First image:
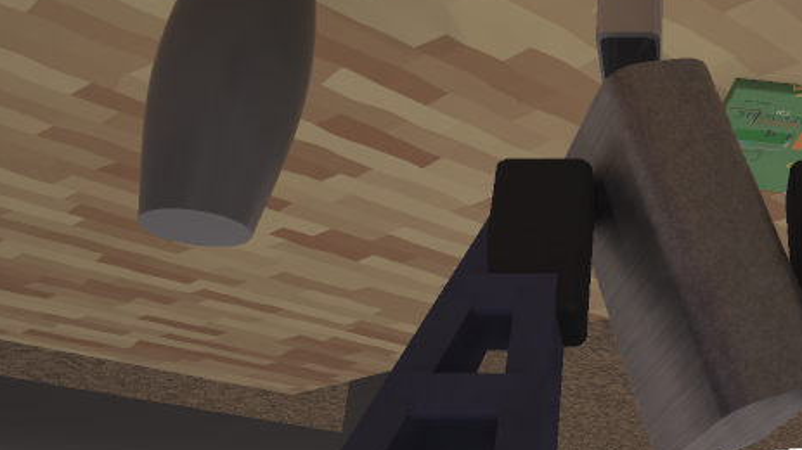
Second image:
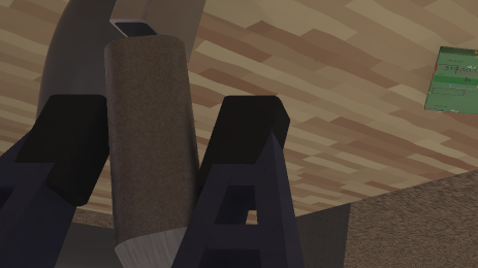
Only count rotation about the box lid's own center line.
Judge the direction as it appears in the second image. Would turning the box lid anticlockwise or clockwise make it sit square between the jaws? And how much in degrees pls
Anticlockwise, 21 deg

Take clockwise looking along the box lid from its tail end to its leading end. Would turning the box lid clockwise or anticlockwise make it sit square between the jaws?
Anticlockwise

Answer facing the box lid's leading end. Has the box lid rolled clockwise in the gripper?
No
